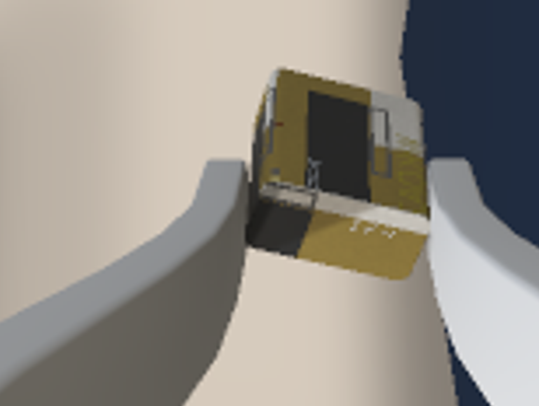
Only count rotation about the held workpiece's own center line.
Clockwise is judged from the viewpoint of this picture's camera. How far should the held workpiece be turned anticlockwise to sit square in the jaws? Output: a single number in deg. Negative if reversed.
17
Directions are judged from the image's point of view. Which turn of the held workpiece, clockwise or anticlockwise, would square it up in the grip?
anticlockwise
